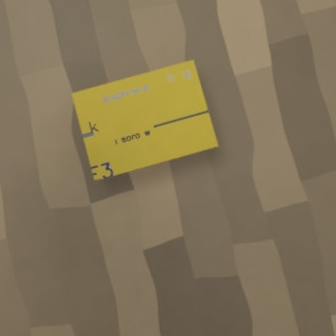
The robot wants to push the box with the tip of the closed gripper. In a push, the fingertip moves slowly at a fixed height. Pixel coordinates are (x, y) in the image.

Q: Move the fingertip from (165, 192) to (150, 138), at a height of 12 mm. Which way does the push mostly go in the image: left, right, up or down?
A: up

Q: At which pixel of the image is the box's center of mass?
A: (146, 121)

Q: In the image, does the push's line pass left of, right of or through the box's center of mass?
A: Through it

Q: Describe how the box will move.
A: It slides along with almost no turn.
